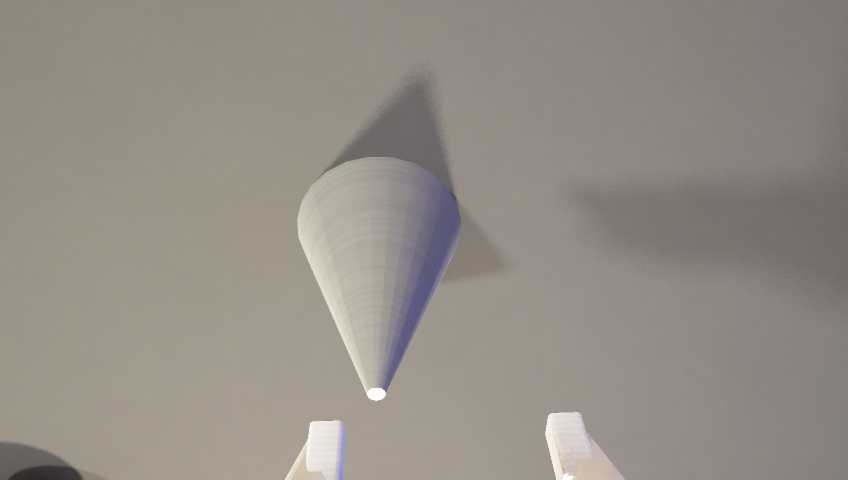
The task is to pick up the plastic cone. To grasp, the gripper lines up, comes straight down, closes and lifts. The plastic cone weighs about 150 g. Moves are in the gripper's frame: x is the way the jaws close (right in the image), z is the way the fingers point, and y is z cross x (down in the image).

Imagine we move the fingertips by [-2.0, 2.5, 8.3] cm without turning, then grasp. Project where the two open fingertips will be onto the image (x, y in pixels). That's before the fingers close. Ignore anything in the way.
[305, 285] and [434, 282]

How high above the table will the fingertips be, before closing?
7.5 cm

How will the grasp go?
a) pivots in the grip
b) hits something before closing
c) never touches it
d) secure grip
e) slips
c
